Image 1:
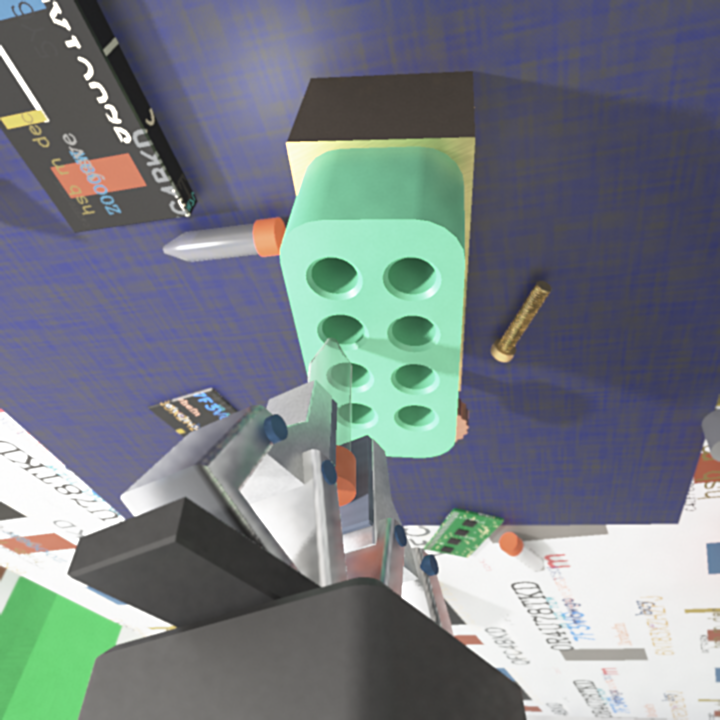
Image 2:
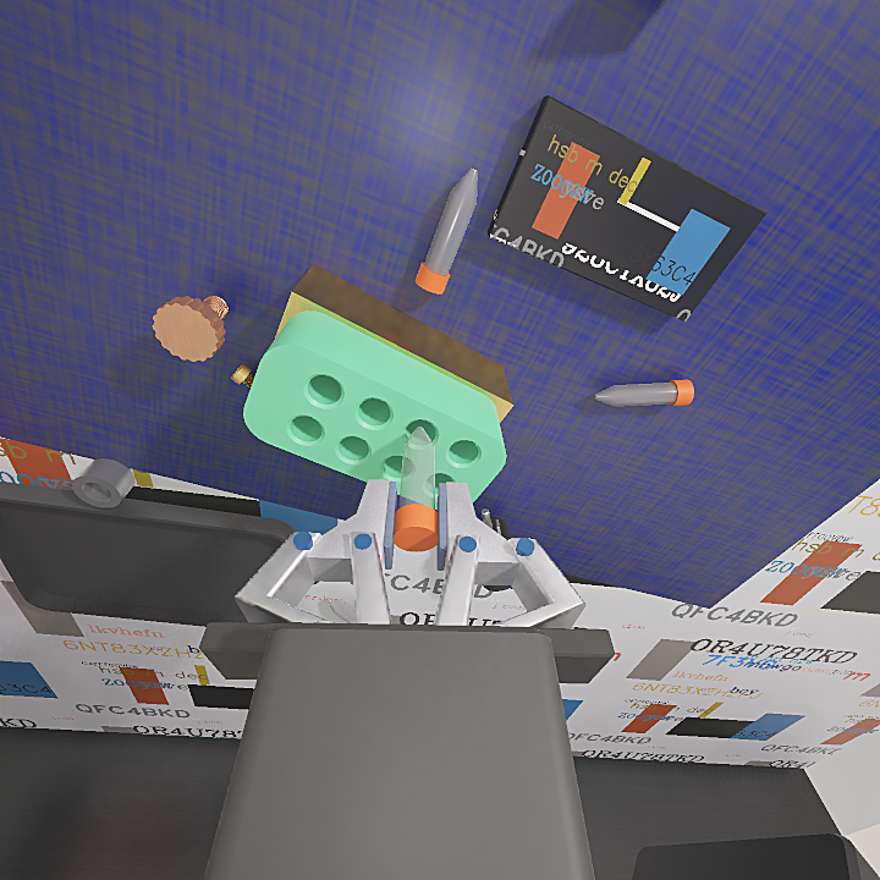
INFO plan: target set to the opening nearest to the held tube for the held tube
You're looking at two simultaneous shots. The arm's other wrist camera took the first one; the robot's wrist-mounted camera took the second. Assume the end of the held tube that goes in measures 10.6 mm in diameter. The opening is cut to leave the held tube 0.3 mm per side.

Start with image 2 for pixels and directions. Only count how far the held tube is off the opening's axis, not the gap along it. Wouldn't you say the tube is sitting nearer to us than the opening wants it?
Yes
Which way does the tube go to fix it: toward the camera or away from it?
Away from the camera, 3.4 mm.
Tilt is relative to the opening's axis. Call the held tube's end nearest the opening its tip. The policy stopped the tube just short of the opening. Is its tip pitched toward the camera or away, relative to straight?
Its tip is pitched toward the camera.
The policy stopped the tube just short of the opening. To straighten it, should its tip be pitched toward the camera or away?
Its tip should be pitched away from the camera.
